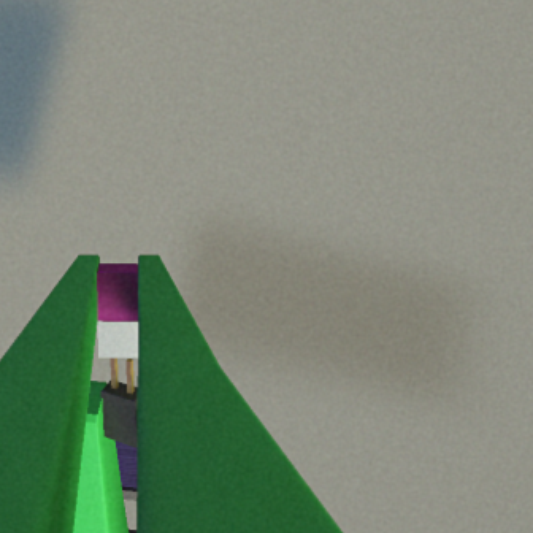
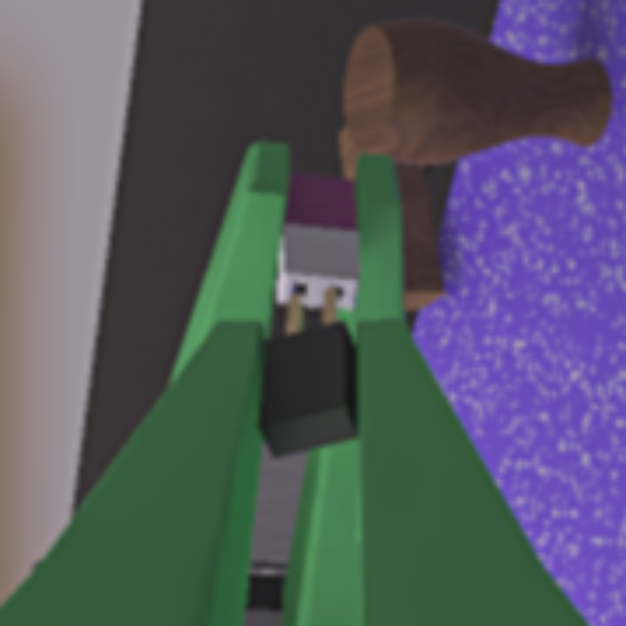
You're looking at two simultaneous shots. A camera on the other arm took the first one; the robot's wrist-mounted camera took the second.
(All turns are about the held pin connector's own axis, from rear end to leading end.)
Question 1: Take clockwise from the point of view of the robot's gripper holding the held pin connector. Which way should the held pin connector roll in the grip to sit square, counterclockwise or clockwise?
Clockwise

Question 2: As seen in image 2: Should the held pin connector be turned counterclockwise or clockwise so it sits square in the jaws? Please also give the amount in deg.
17 degrees clockwise

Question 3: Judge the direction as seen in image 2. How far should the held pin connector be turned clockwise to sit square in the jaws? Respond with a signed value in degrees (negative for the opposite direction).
17
